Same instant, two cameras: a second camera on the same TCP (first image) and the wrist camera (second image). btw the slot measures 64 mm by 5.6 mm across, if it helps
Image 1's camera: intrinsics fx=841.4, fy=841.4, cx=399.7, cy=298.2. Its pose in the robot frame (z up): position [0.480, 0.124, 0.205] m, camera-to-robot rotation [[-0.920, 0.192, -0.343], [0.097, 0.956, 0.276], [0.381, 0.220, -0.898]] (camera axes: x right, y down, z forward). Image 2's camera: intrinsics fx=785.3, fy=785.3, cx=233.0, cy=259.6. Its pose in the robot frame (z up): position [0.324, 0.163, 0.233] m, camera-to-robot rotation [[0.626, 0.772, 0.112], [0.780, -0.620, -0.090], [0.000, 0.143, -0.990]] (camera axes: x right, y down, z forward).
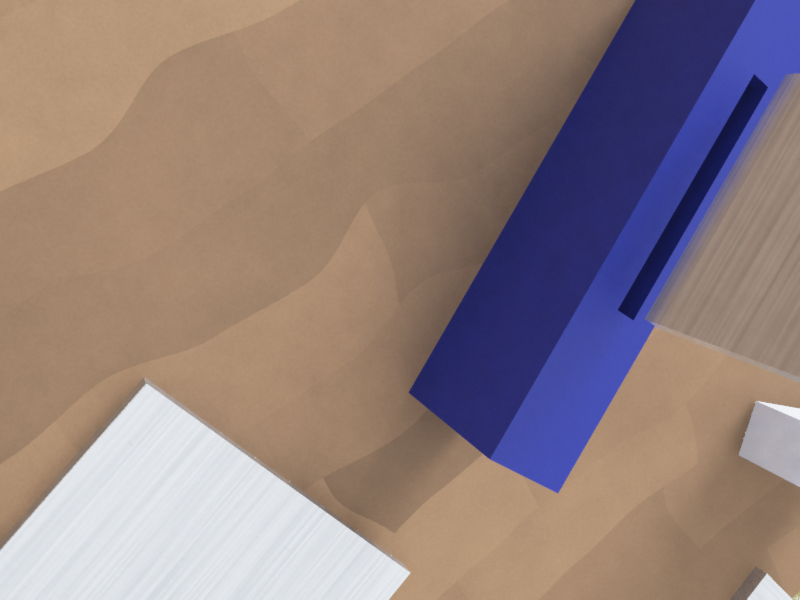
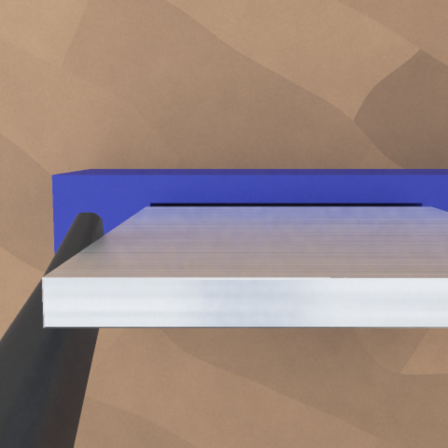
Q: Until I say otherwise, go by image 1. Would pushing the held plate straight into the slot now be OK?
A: Yes. It's lined up and straight, so push it straight in.
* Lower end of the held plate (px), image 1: (721, 202)
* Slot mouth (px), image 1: (693, 198)
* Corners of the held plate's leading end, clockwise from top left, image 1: (785, 73), (798, 87), (659, 329), (644, 318)
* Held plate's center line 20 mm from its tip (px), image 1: (792, 213)
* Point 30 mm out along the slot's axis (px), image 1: (795, 214)
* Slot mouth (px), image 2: (286, 214)
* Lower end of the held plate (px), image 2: (288, 218)
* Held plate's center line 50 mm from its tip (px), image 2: (309, 246)
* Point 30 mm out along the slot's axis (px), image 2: (296, 227)
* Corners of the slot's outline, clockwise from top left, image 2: (150, 202), (422, 202), (421, 226), (150, 226)
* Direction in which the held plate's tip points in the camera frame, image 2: [0.00, -0.14, 0.99]
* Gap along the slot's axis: 9.2 mm
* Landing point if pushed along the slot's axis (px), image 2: (285, 214)
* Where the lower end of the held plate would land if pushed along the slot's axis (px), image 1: (693, 197)
